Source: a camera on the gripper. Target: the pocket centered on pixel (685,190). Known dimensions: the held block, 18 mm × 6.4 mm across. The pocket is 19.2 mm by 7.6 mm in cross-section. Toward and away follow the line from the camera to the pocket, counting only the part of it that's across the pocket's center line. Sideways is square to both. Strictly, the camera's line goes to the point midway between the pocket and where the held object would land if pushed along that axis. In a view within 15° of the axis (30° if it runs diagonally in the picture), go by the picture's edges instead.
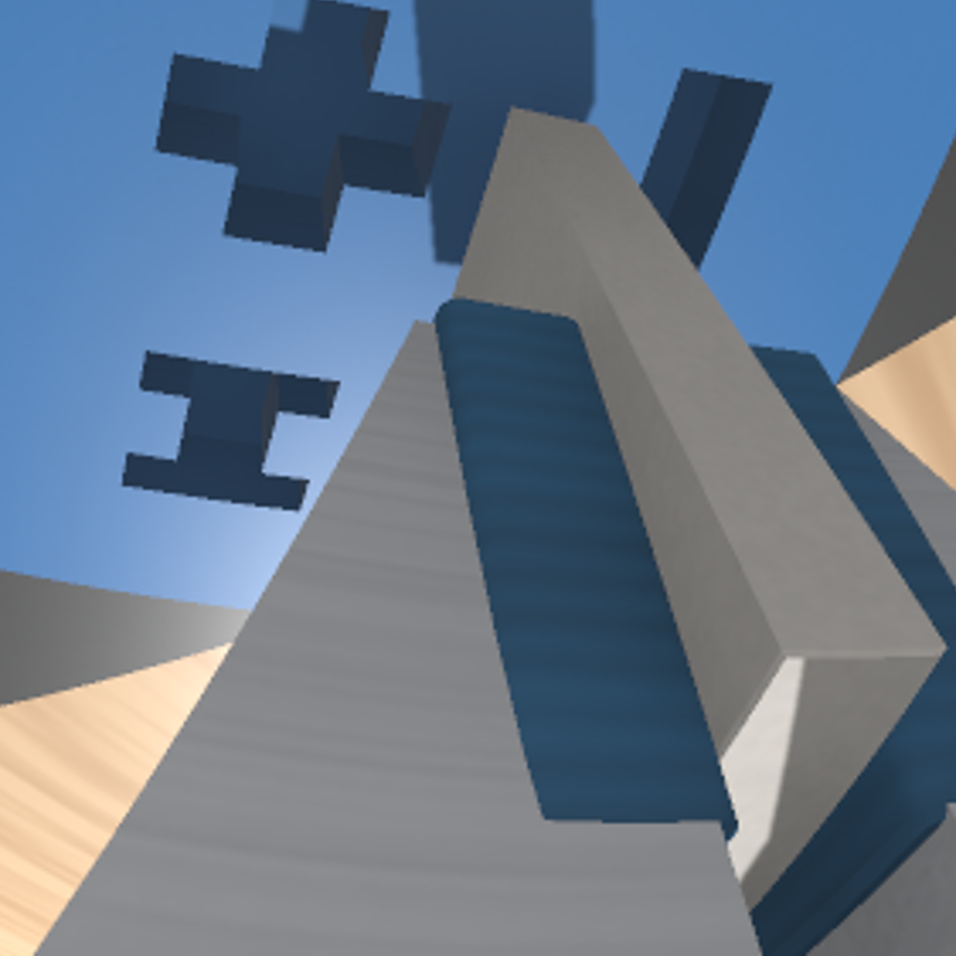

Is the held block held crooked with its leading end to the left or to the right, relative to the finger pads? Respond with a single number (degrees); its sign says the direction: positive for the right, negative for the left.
0
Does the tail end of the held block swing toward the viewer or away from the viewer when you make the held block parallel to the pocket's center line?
away
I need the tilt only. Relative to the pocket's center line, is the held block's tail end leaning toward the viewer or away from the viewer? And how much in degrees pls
8° toward
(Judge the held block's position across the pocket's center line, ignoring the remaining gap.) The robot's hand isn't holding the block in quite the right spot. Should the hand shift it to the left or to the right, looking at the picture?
It should shift it to the right.
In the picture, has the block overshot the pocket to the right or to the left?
It has overshot to the left.
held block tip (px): (517, 229)
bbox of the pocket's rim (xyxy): [599, 67, 773, 299]
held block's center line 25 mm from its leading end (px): (593, 422)
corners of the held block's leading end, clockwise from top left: (510, 106), (596, 124), (522, 342), (440, 327)
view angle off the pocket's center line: 37°
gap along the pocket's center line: 1.4 mm
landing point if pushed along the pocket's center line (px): (513, 219)
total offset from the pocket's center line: 13.3 mm
